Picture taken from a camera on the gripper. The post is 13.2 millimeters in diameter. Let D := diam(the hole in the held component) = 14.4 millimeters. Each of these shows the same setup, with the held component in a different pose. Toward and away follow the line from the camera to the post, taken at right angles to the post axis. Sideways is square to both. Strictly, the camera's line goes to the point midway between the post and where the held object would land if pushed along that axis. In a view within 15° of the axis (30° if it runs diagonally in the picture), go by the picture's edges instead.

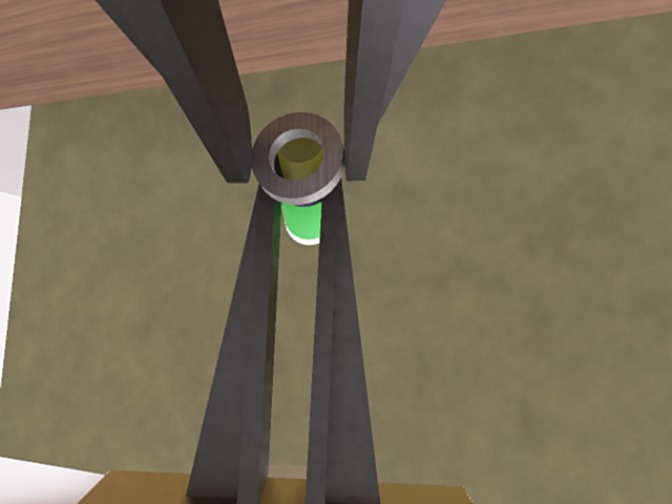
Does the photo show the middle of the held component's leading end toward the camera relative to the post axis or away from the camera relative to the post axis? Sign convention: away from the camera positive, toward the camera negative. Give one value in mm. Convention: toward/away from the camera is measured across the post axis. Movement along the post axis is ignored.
-8.8
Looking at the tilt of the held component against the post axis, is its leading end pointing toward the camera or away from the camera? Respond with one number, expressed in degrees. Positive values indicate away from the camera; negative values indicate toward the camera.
-2.0
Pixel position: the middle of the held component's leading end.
(300, 162)

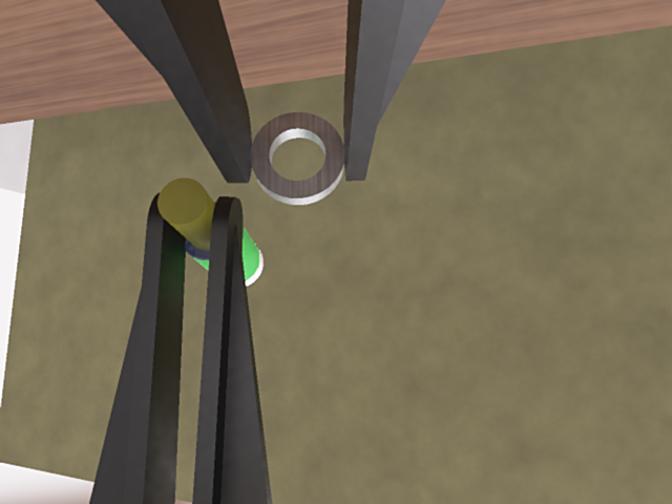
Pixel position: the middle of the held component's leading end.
(298, 162)

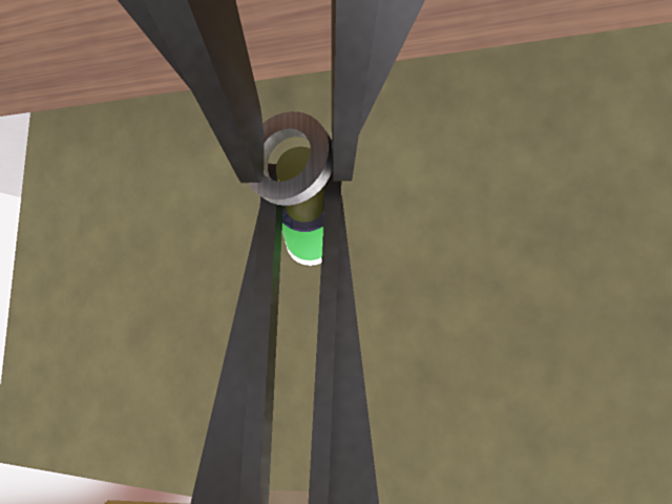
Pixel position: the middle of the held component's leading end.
(292, 162)

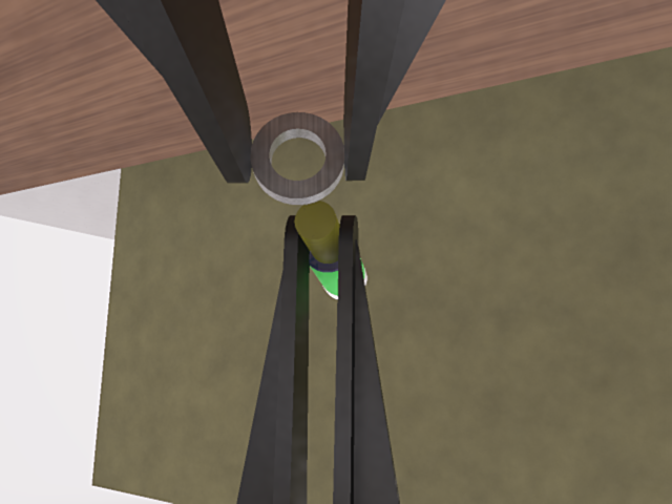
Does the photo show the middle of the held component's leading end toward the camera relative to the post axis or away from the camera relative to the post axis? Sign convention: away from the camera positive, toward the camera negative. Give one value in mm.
+4.1
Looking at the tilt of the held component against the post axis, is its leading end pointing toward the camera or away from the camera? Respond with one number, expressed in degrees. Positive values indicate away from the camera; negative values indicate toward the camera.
+6.7
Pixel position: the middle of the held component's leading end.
(298, 162)

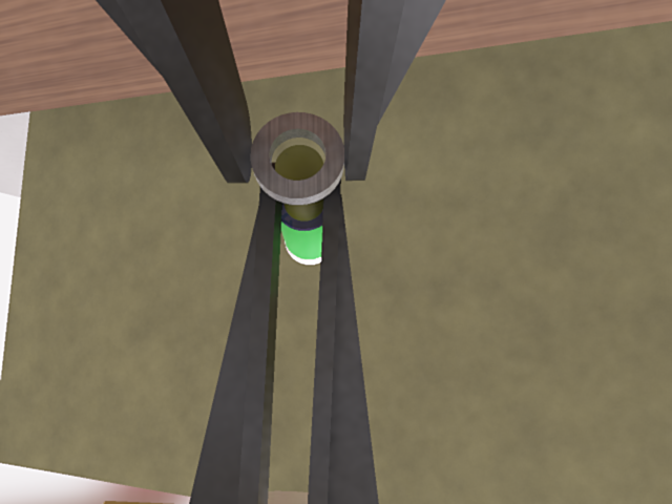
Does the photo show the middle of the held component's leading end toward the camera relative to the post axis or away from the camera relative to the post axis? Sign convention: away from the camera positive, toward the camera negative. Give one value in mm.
0.0
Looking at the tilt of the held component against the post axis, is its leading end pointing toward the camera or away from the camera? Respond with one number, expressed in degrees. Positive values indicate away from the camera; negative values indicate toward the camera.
0.0
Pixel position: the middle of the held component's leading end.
(298, 162)

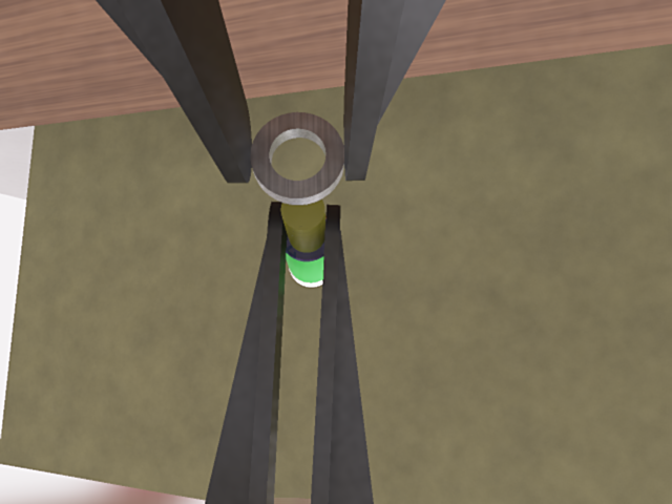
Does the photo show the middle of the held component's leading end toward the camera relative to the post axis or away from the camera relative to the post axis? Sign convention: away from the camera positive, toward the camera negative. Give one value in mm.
+5.6
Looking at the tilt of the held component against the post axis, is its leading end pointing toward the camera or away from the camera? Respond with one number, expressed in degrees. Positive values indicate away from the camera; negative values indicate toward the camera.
0.0
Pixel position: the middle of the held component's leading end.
(298, 162)

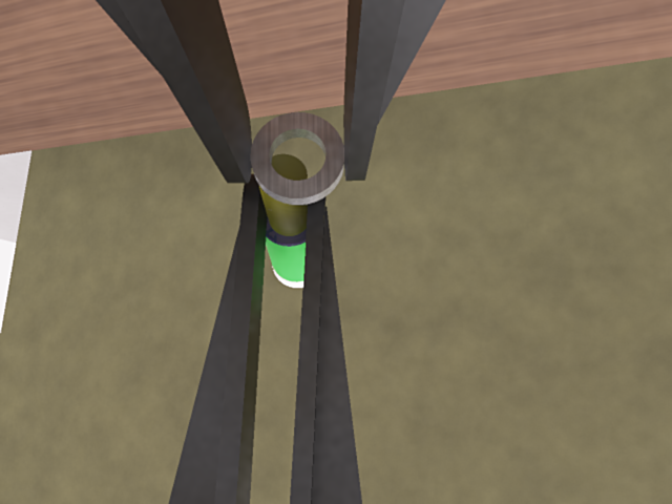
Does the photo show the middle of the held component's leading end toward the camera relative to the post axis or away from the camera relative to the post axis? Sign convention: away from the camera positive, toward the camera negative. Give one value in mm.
+2.6
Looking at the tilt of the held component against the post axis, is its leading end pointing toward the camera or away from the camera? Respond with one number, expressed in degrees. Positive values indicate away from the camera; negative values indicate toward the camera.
+5.3
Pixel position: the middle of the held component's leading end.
(298, 162)
